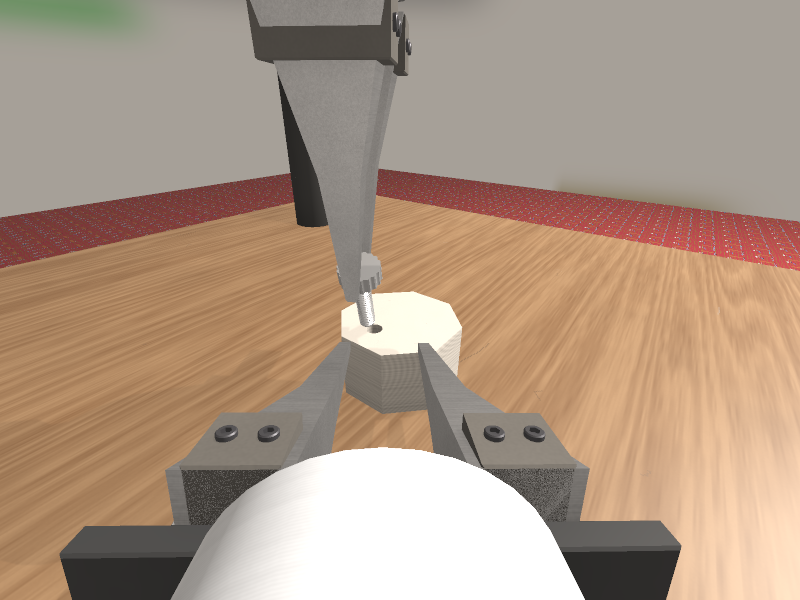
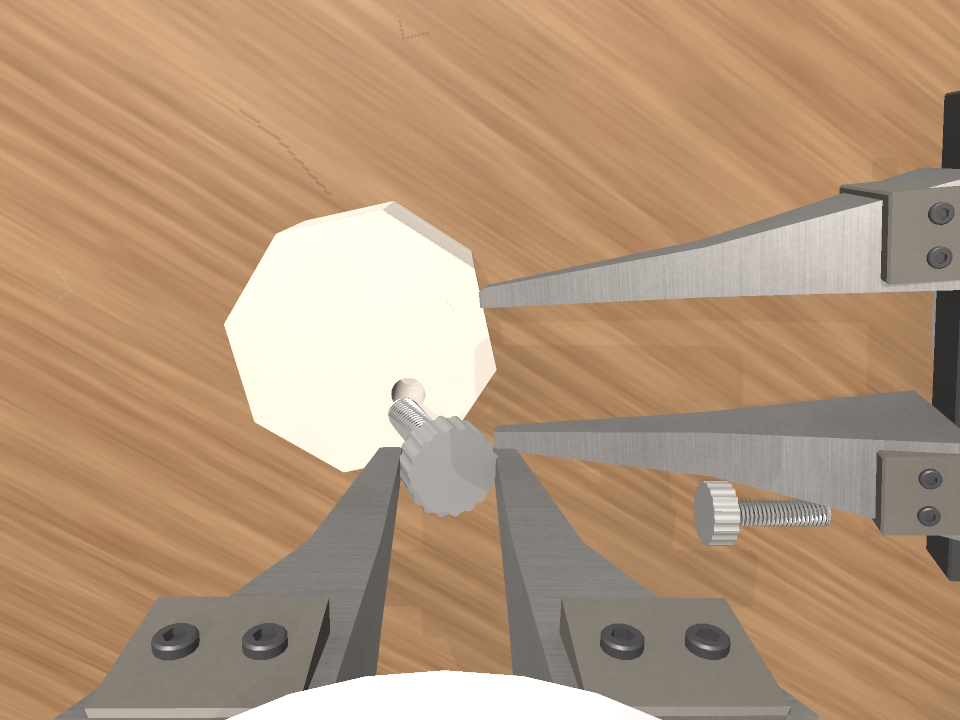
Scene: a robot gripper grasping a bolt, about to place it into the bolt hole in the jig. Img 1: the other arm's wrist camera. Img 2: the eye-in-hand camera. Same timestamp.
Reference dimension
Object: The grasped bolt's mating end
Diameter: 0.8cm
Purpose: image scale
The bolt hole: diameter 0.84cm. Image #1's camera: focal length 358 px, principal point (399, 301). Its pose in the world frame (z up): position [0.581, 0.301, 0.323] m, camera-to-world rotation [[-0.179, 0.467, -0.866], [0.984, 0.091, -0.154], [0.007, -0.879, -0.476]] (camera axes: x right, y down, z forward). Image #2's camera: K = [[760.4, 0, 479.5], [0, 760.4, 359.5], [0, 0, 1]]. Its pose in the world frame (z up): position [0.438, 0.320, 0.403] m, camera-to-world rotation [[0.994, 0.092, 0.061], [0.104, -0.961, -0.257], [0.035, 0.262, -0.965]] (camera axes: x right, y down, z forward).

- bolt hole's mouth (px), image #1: (374, 328)
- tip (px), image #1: (367, 321)
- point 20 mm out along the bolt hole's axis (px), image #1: (373, 293)
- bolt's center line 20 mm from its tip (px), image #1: (363, 293)
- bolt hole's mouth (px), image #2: (408, 394)
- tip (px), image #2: (403, 412)
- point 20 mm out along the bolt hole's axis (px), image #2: (403, 421)
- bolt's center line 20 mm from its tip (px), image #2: (428, 442)
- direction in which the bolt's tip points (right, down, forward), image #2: [-0.36, -0.26, 0.89]
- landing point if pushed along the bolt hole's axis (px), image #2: (404, 407)
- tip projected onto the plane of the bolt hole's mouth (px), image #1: (367, 327)

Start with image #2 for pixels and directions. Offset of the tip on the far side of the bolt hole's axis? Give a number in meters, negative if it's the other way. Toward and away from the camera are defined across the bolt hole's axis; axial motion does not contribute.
0.0036

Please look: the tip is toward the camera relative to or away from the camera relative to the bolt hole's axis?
away

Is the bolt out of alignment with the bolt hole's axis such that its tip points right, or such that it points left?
left

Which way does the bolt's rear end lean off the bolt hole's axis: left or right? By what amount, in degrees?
19.1° right
